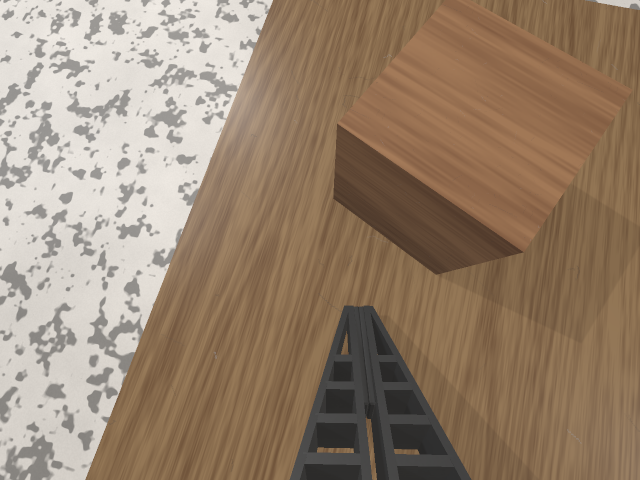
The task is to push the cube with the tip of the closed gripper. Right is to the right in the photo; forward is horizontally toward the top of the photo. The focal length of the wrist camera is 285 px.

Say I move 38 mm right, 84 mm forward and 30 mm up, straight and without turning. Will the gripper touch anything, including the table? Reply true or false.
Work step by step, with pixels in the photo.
Path of the gripper's tip: (357, 314) to (450, 111)
Height above the table: 5 mm to 35 mm
After 36 mm, a finger hits the cube at (405, 233).
Answer: true

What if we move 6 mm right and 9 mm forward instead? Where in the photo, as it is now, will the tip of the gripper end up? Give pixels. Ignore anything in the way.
(368, 294)
